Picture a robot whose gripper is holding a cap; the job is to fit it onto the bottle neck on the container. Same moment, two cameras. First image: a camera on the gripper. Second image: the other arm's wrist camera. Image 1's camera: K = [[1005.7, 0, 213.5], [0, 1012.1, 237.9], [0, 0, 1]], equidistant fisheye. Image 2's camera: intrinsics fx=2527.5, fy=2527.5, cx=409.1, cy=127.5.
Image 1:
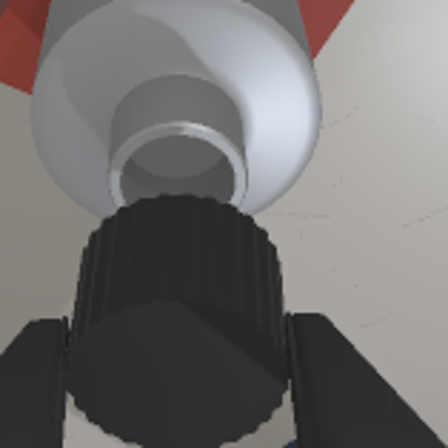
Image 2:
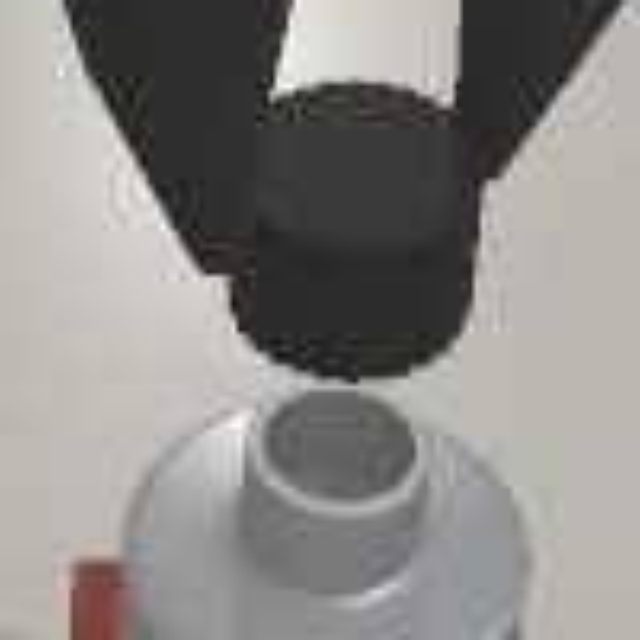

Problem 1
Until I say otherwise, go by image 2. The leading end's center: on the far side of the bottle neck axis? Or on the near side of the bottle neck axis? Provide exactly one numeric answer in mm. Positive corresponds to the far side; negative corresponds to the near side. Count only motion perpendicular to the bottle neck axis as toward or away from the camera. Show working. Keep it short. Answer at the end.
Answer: Image 2: leading end at (349, 294), bottle neck at (339, 444)
Image 1: leading end at (180, 273), bottle neck at (177, 183)
Let g be the gap along the axis, d the offset away from image 2's camera, and s the offset to the right in image 2
s ≈ -1.1 mm
In image 2 it looks 19.1 mm out along the axis: 0.69 g + 0.73 d = 19.1
In image 1 it looks 14.1 mm out along the axis: 0.6 g - 0.64 d + 0.48 s = 14.1
Solving: g = 26.0 mm, d = 1.6 mm
So: +1.6
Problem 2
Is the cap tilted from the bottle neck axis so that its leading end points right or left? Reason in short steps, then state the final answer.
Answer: Leading end at (349, 294)
20 mm back along its center line: (356, 178)
If it were straight, that would be at (363, 176)
The difference has a component of 6.4 px left
At about 8.1 px/mm, that's 6.4 / 8.1 = 0.8 mm
Its rear end leans asin(0.8 / 20) = 2° that way, so its leading end points right
So: Right
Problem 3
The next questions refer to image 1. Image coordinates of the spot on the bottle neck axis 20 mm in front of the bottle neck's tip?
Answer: (179, 257)
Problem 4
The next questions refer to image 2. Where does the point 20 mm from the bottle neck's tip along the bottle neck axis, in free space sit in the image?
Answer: (352, 337)
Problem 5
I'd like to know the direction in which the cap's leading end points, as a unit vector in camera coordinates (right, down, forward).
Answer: [-0.06, 0.76, 0.65]
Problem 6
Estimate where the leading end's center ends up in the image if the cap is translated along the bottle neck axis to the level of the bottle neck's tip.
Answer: (332, 435)
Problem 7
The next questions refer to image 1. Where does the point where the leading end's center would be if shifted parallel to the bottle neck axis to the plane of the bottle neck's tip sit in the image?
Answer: (177, 174)
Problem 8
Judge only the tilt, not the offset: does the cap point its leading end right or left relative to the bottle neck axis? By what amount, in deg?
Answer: 3° right
